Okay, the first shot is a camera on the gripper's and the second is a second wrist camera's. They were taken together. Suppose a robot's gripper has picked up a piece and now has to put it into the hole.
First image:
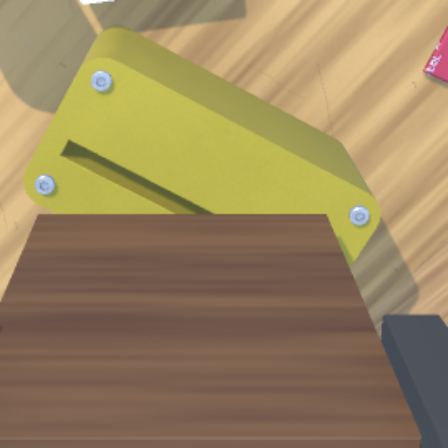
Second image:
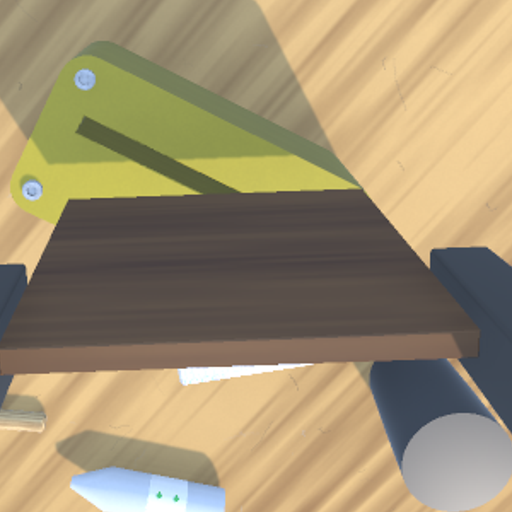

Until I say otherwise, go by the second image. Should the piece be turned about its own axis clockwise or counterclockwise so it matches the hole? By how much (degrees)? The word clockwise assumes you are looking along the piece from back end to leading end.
clockwise, 29°
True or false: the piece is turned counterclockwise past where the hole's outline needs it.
True
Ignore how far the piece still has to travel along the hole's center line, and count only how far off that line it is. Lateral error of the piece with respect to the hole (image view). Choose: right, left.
Right
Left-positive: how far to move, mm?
1 mm
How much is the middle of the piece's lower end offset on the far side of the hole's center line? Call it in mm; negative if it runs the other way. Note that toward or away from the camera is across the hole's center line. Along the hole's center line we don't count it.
1
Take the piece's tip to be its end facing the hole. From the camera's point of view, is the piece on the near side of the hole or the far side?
The far side.
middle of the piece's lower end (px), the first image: [182, 221]
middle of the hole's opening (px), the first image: [187, 210]
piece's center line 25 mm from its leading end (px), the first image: [182, 283]
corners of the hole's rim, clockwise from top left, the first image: [69, 140], [310, 263], [301, 277], [60, 156]
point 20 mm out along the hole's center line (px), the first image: [188, 254]
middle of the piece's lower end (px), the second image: [215, 202]
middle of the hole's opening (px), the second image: [207, 186]
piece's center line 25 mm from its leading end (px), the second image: [221, 243]
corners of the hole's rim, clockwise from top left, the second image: [84, 116], [334, 238], [325, 253], [76, 133]
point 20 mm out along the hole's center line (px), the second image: [211, 214]
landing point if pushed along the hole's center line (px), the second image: [213, 191]
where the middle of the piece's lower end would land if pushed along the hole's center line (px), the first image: [182, 205]
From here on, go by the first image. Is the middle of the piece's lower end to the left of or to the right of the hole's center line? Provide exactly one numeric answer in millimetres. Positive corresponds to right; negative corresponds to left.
-1
